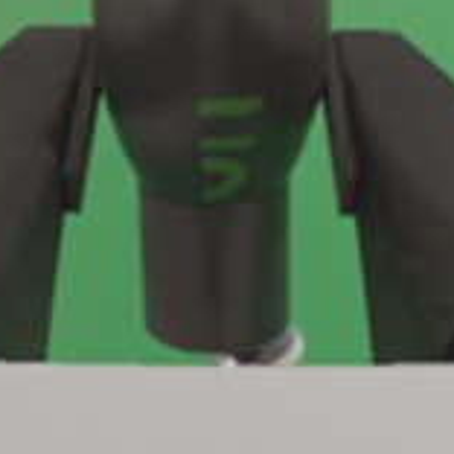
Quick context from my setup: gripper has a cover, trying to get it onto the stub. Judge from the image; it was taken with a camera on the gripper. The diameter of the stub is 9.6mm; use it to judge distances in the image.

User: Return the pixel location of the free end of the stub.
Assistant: (254, 337)

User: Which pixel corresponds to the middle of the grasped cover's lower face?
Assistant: (217, 321)

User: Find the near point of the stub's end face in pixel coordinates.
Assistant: (255, 364)

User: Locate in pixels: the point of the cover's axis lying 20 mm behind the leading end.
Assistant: (213, 130)

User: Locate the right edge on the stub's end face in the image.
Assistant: (295, 337)

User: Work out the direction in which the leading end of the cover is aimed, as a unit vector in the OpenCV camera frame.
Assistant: [-0.02, 0.95, 0.30]

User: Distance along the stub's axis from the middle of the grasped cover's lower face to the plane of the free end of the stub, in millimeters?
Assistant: 1.8 mm

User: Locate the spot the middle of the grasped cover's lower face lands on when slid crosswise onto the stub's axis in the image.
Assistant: (255, 323)

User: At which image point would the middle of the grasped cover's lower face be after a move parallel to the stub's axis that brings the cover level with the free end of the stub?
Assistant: (217, 335)

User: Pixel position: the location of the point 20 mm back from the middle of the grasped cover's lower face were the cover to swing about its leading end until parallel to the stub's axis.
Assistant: (216, 153)

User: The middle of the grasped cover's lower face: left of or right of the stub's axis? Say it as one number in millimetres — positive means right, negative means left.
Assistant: -3.8

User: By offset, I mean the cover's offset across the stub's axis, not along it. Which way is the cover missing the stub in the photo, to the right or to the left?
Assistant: It's missing it to the left.

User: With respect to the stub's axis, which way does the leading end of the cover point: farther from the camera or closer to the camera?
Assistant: closer

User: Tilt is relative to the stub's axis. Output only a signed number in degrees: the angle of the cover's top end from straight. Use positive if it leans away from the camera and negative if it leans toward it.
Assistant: 14
